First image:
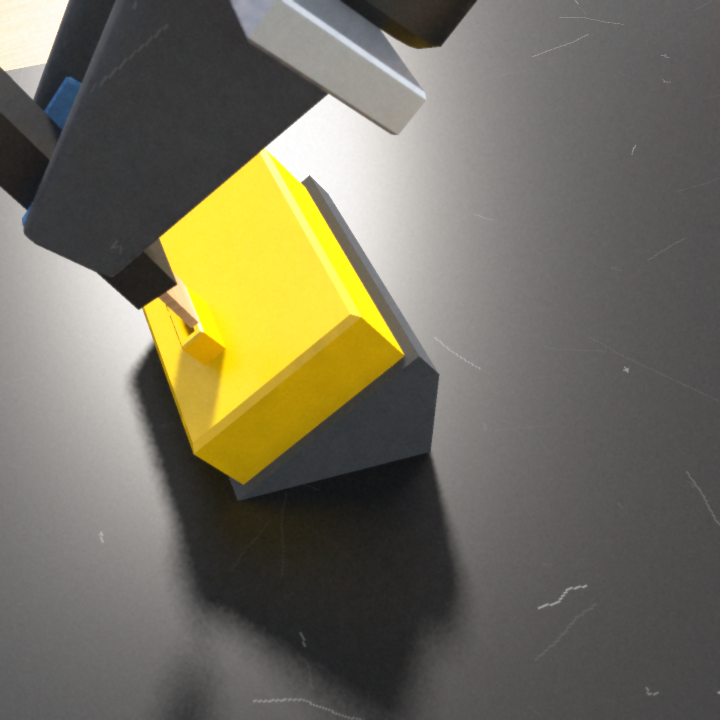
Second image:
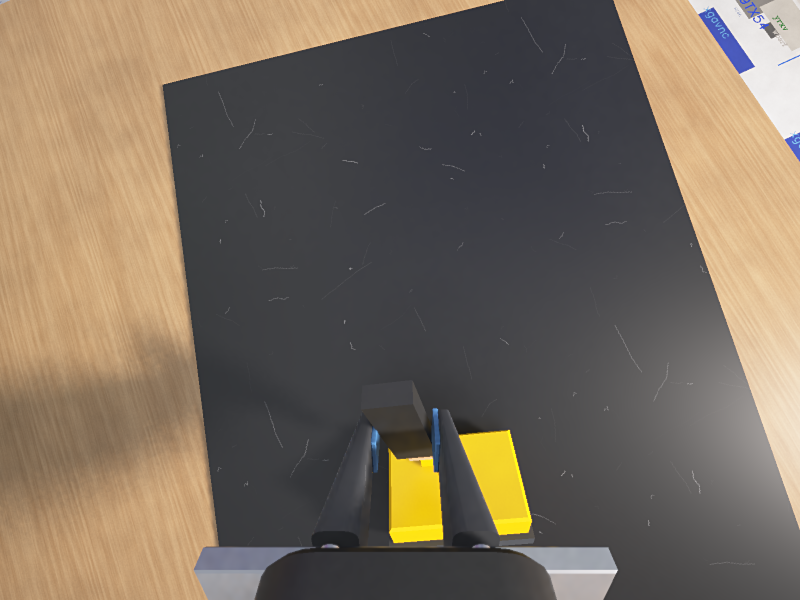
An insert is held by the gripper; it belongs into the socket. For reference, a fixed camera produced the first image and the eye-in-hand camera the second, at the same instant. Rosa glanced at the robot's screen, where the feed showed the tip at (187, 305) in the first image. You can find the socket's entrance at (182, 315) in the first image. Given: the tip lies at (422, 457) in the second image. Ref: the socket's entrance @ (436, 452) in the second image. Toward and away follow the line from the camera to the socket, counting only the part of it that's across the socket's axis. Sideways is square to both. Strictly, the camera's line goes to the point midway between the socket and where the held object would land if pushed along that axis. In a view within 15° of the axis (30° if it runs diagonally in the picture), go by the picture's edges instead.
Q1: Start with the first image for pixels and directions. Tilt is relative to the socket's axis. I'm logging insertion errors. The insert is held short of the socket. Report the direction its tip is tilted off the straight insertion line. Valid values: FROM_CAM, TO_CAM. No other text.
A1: FROM_CAM
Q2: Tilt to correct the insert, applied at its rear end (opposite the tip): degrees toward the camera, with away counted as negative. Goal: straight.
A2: -7.7°
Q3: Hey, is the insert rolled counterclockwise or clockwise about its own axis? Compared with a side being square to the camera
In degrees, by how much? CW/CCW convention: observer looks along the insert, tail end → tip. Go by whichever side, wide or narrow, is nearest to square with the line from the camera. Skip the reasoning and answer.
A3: clockwise, 17.6 deg
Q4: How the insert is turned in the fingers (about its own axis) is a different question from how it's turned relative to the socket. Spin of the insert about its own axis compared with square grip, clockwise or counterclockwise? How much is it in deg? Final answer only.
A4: counterclockwise, 1.0 deg
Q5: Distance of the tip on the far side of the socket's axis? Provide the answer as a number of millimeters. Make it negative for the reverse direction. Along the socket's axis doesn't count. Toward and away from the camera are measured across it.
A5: -7.2
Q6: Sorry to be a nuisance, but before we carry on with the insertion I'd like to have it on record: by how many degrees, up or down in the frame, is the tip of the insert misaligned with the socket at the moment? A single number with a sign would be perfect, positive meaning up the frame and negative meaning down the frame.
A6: -4.8°
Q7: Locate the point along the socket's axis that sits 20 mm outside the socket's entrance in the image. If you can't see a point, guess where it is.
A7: (107, 260)
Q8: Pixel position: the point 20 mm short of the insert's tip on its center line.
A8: (124, 244)
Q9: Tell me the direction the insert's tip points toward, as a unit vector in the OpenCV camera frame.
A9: [0.41, 0.47, 0.78]
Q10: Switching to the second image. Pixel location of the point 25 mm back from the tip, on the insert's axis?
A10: (411, 437)
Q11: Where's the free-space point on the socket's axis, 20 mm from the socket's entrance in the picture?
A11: (433, 430)
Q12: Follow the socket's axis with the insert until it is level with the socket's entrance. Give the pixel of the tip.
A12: (423, 463)
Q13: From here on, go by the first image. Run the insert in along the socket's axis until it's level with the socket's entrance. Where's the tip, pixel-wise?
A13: (208, 320)
